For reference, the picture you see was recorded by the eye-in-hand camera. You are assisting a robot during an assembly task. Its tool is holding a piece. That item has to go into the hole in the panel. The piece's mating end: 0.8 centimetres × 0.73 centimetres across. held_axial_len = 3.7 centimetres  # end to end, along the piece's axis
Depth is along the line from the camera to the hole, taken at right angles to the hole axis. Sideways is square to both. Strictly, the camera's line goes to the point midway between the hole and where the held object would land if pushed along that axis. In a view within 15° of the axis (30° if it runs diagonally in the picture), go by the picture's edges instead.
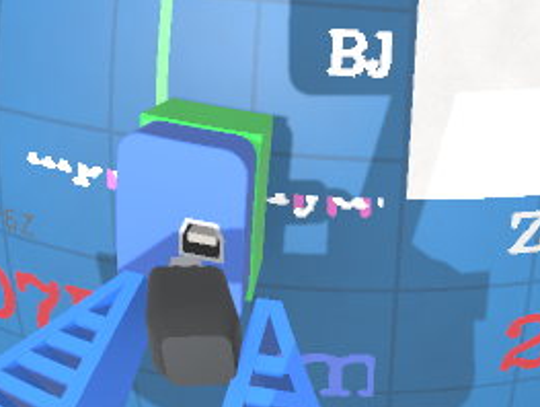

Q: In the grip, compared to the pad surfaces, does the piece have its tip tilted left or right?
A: left

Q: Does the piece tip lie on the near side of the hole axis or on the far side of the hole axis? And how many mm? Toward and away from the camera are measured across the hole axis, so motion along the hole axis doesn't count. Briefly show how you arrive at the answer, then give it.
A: Tip at (186, 272), hole at (201, 240)
Gap along the axis ≈ 8.9 mm
Pushed straight in, it lands at (196, 255)
Its miss has a component of 15.5 px to the far side
Scale that way ≈ 3.71 px/mm
Offset = 15.5 / 3.71 = 4.2 mm
=> 4.2 mm to the far side

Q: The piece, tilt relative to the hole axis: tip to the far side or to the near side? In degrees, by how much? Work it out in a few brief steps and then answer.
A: Tip at (186, 272)
30 mm back along its center line: (195, 339)
If it were straight, that would be at (143, 352)
The difference has a component of 31.2 px to the near side
At about 4.41 px/mm, that's 31.2 / 4.41 = 7.1 mm
Its back end leans asin(7.1 / 30) = 14° that way, so its tip points to the far side
=> 14° to the far side

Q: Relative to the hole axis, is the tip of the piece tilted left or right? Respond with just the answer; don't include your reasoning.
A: left
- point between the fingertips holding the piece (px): (205, 302)
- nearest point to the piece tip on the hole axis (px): (191, 257)
